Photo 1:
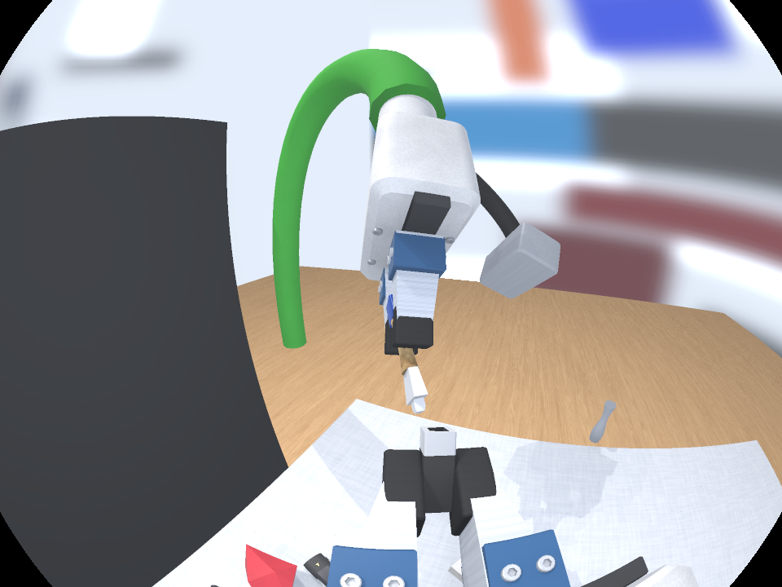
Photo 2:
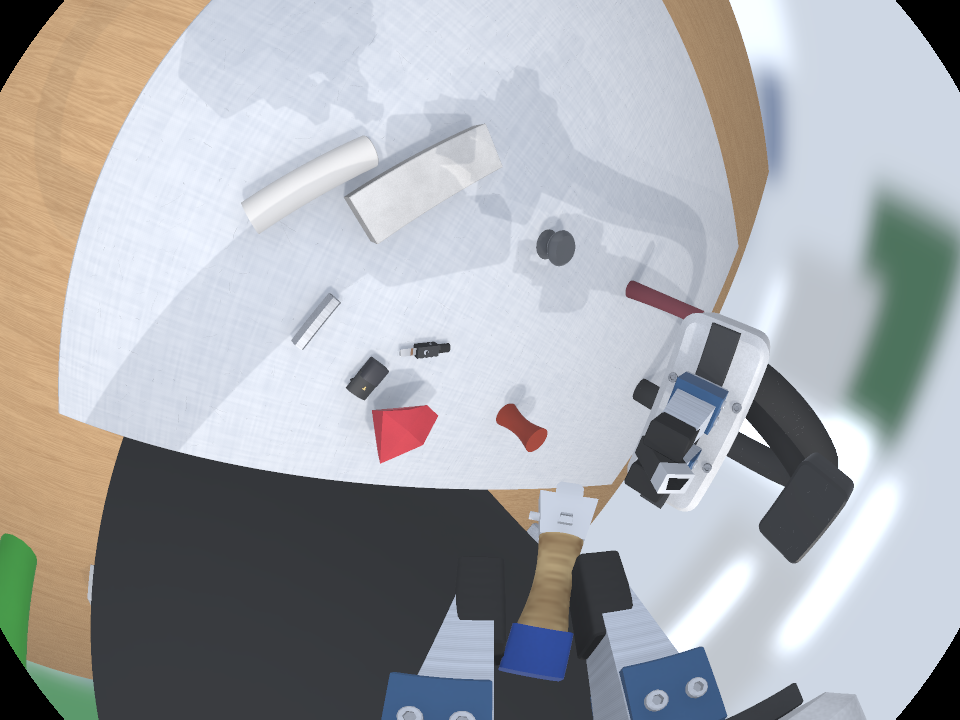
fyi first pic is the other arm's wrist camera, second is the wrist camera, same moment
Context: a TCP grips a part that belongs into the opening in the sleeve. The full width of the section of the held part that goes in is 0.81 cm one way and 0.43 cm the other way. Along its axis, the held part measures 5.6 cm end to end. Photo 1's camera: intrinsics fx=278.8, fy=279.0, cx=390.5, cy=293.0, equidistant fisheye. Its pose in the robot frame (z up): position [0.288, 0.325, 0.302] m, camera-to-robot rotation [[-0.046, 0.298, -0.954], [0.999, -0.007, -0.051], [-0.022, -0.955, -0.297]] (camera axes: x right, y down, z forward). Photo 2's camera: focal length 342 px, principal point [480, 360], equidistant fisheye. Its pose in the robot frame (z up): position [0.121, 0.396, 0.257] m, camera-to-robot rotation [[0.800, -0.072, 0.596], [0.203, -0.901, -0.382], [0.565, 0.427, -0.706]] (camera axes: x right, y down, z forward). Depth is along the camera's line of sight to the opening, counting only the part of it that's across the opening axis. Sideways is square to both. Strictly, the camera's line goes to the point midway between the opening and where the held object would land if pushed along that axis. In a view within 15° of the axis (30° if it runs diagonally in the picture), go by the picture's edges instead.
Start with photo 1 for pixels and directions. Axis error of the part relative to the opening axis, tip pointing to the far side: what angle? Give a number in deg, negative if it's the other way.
-12
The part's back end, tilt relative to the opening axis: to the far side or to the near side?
far side
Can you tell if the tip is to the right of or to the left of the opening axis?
left
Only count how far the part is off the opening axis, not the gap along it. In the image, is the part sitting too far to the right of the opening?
No
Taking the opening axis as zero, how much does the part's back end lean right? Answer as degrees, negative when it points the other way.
-14
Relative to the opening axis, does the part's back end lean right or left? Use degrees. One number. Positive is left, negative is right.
14
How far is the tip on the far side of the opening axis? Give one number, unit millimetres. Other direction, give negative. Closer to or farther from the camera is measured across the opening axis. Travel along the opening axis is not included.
39.7
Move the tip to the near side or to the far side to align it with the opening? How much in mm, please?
near side, 39.7 mm
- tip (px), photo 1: [419, 412]
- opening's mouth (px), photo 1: [437, 429]
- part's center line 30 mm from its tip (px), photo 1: [405, 349]
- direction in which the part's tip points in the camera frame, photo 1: [0.18, 0.82, -0.55]
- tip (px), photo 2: [570, 486]
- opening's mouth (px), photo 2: [676, 484]
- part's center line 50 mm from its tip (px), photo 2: [537, 649]
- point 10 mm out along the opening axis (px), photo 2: [688, 503]
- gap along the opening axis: 1.8 mm
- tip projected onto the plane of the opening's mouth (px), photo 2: [569, 482]
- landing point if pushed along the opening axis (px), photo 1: [419, 416]
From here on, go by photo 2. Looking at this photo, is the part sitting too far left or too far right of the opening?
It's sitting too far left.
